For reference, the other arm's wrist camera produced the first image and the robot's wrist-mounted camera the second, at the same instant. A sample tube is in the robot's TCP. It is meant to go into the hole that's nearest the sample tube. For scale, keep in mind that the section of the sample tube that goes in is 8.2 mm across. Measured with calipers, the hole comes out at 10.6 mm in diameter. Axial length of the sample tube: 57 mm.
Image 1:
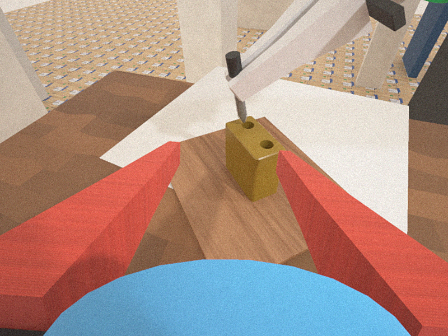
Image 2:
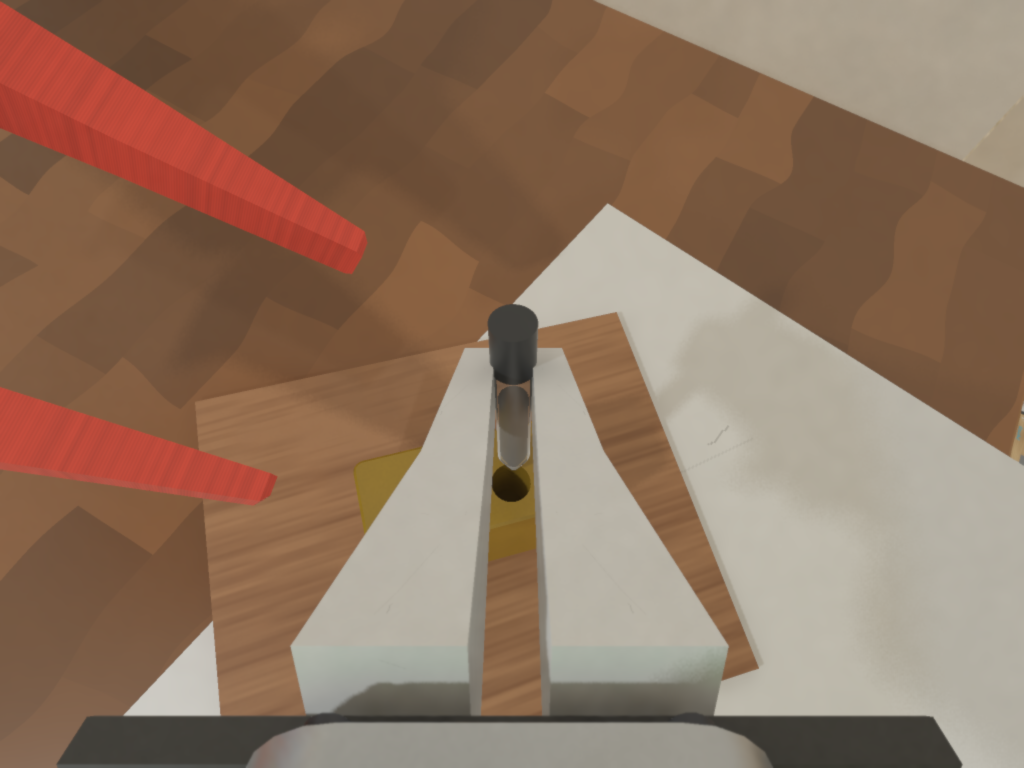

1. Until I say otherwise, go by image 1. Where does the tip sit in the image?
[243, 122]

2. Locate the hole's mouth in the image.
[248, 125]

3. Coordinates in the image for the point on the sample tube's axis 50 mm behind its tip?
[234, 65]

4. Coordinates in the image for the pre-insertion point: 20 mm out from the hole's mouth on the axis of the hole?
[249, 103]

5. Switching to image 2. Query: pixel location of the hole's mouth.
[511, 482]

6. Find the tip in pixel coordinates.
[513, 466]

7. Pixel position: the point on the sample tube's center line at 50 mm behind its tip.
[513, 347]

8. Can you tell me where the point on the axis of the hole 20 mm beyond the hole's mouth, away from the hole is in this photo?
[516, 458]

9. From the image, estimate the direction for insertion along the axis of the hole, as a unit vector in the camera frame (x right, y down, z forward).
[-0.07, 0.43, 0.90]

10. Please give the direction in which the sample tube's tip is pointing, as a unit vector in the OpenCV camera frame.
[0.00, 0.60, 0.80]

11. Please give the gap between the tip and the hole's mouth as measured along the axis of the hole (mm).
2.7 mm

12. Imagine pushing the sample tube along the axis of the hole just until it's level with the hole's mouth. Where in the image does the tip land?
[513, 469]

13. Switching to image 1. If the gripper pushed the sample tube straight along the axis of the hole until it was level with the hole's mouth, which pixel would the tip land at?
[243, 125]

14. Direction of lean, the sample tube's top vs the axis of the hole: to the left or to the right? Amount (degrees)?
Left, 9 degrees

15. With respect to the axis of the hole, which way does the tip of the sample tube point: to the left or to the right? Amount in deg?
Right, 9 degrees

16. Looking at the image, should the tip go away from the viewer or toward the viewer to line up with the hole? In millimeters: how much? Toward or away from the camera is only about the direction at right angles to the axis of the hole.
Away, 0.4 mm

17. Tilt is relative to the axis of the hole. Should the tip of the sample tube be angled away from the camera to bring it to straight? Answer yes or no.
no

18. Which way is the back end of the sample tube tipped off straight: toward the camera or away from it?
The back end is tipped toward the camera.

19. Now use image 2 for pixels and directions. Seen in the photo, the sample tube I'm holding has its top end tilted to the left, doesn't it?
Yes
